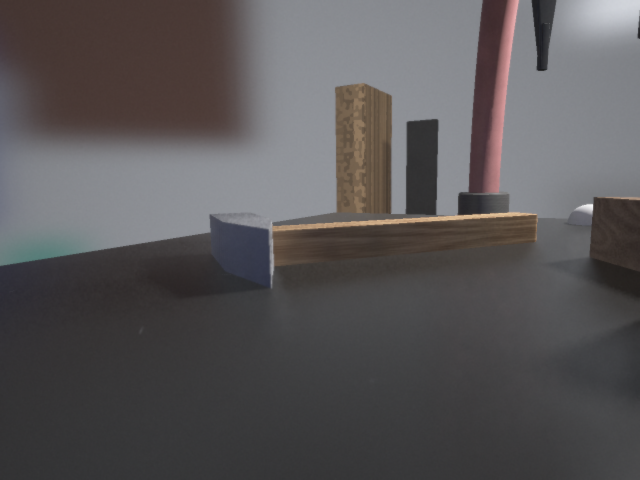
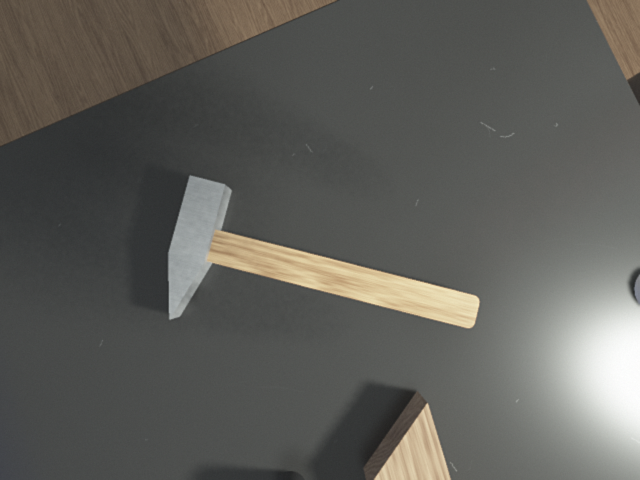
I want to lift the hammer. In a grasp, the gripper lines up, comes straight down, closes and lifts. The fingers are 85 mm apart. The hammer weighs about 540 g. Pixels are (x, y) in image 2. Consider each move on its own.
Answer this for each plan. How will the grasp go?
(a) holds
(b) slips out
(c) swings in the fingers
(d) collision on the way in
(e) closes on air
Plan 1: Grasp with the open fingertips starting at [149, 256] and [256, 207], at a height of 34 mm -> e
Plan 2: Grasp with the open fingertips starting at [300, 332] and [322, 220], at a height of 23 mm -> e
